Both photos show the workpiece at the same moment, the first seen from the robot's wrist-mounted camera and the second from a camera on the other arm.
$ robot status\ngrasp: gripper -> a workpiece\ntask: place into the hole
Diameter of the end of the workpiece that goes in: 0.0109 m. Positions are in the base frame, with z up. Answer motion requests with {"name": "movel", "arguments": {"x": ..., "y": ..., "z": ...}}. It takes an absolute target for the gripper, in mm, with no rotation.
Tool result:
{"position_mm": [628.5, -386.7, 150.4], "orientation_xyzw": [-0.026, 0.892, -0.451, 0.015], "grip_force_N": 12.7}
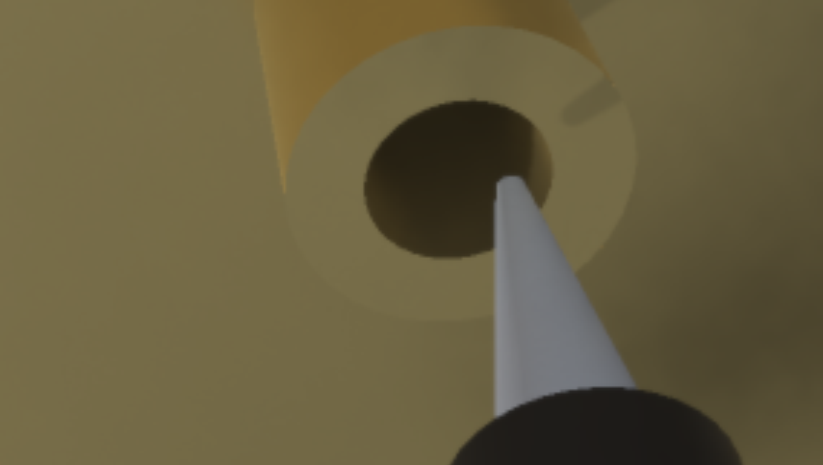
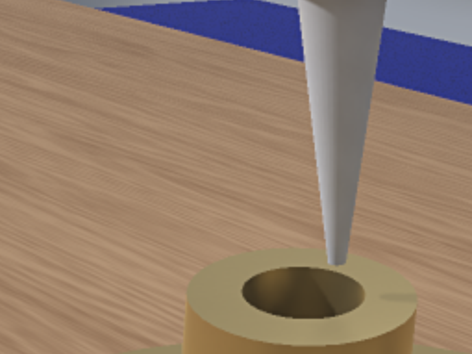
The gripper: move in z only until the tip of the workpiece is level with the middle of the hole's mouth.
{"name": "movel", "arguments": {"x": 628.5, "y": -386.7, "z": 146.2}}

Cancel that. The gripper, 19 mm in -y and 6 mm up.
{"name": "movel", "arguments": {"x": 628.5, "y": -405.7, "z": 156.4}}
